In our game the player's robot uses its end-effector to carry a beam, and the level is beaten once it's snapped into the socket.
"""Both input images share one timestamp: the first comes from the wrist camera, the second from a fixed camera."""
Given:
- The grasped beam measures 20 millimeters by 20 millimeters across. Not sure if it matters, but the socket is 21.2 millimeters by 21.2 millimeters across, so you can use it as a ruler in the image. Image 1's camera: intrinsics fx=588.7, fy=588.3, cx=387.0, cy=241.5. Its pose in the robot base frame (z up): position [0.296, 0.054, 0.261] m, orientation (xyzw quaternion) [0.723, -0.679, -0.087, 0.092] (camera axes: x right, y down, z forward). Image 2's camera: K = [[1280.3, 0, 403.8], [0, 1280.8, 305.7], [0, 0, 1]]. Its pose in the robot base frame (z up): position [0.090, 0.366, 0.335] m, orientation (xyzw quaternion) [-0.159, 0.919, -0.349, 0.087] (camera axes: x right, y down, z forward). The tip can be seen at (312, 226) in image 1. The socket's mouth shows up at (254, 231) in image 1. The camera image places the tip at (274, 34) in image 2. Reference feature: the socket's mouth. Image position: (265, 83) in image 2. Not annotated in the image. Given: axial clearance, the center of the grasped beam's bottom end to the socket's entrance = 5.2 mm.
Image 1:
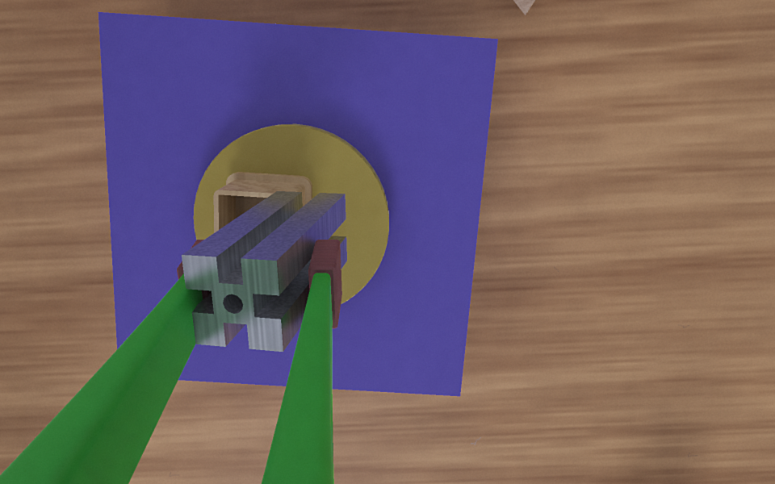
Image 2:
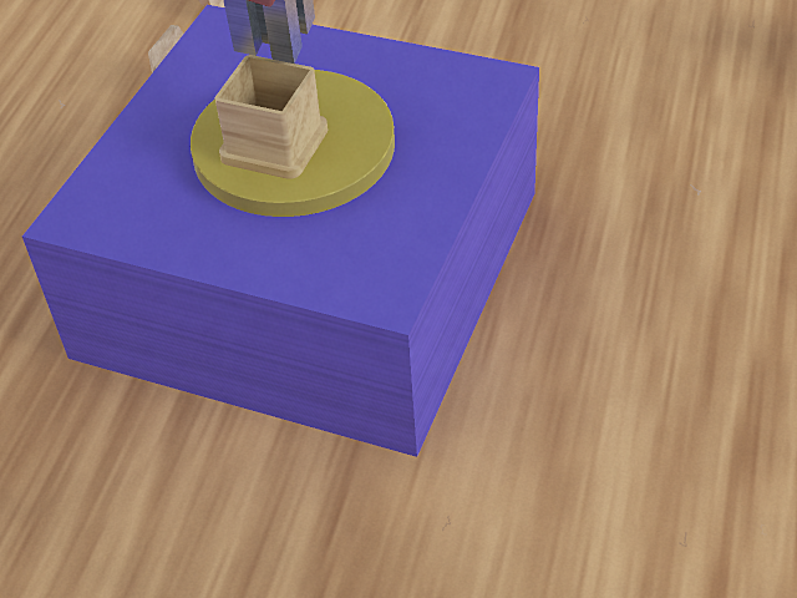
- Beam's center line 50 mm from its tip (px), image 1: (240, 296)
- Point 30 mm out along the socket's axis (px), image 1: (227, 260)
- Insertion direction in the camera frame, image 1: [0.00, -0.25, 0.97]
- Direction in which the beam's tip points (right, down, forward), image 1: [0.18, -0.32, 0.93]
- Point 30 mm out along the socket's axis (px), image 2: (251, 1)
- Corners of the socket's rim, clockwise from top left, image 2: (248, 57), (310, 69), (282, 111), (219, 98)
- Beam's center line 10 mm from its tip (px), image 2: (271, 11)
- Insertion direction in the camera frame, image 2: [0.05, 0.67, 0.74]
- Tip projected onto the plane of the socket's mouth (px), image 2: (276, 47)
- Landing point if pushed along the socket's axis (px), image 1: (314, 222)
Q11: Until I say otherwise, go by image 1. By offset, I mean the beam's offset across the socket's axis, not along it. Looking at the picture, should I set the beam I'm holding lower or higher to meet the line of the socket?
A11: lower
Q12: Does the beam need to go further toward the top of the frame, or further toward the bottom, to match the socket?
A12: Further toward the bottom
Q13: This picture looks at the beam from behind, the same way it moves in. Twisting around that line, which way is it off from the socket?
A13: Counterclockwise.
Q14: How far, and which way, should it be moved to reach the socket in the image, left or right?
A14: 18.0 mm left
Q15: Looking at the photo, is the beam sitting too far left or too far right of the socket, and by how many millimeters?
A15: Too far right, 18.0 mm
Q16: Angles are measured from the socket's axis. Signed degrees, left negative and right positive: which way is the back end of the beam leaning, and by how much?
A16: -10°
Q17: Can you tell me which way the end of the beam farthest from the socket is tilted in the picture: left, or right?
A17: Left
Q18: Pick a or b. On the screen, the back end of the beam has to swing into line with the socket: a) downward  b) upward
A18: b
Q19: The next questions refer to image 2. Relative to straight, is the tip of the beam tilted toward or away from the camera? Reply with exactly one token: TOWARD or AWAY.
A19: AWAY
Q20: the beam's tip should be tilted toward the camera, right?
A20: yes
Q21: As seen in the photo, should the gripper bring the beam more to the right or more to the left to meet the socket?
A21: It should bring it more to the left.
